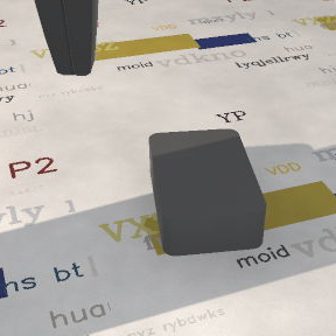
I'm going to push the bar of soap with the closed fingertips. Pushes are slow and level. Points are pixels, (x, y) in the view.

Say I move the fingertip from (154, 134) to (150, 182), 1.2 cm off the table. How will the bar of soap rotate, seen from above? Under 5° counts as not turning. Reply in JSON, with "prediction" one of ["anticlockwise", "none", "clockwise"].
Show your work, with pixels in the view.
In the view, it goes mostly down.
The center of mass is at (203, 187).
The push's line passes left of the center of mass.
Pushing down, left of the center of mass, turns it counterclockwise.
Answer: {"prediction": "anticlockwise"}
